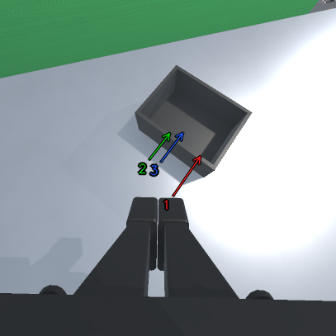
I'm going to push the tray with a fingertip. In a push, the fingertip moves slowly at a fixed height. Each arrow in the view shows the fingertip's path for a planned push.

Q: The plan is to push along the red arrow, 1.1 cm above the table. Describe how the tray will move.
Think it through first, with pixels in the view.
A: The push goes from (173, 195) to (200, 156).
In the view, it goes mostly up.
The center of mass is at (189, 123).
The push's line passes right of the center of mass.
Pushing up, right of the center of mass, turns it counterclockwise.
Answer: It slides, and turns counterclockwise by about 20° (seen from above).
